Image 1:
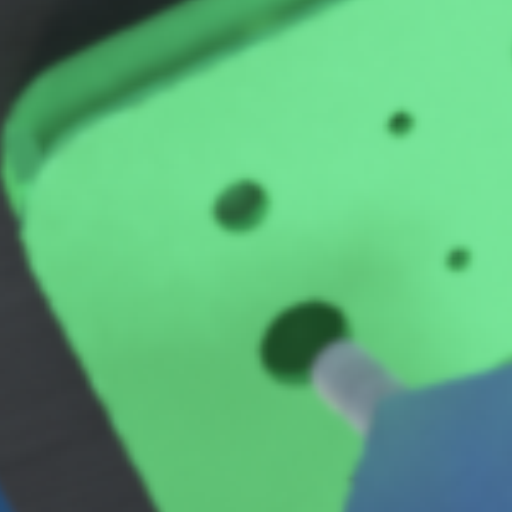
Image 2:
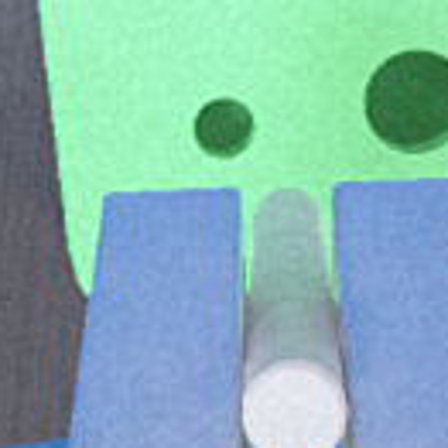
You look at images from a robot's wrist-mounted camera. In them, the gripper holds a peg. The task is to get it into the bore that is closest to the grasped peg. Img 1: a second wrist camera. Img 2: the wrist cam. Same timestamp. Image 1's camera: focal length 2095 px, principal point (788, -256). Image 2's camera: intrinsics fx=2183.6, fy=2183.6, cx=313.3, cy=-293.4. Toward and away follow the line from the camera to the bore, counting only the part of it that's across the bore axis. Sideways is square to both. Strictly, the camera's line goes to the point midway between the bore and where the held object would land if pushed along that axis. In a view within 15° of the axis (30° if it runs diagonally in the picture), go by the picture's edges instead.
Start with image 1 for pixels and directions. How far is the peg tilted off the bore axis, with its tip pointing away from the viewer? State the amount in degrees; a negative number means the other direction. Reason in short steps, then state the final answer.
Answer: Tip at (339, 369)
10 mm back along its center line: (381, 407)
If it were straight, that would be at (370, 423)
The difference has a component of 6.5 px toward the viewer
At about 9.89 px/mm, that's 6.5 / 9.89 = 0.7 mm
Its rear end leans asin(0.7 / 10) = 4° that way, so its tip points away from the viewer
So: 4
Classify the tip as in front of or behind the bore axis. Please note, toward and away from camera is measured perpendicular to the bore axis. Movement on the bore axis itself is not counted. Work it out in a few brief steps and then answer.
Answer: Image 1: tip at (339, 369), bore at (241, 206)
Image 2: tip at (287, 222), bore at (224, 128)
Let g be the gap along the axis, d the offset away from image 1's camera, and s the offset to the right in image 1
s ≈ 0.4 mm
In image 1 it looks 16.9 mm out along the axis: 0.46 g + 0.89 d = 16.9
In image 2 it looks 2.9 mm across the axis (right is positive): 1.0 d + 0.07 s = 2.9
Solving: g = 31.2 mm, d = 2.9 mm
So: behind
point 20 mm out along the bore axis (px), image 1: (290, 292)
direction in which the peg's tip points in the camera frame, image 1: [-0.54, -0.08, 0.84]
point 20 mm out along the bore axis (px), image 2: (240, 192)
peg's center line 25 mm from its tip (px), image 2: (290, 289)
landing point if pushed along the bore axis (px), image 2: (254, 117)
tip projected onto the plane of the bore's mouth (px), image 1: (258, 226)
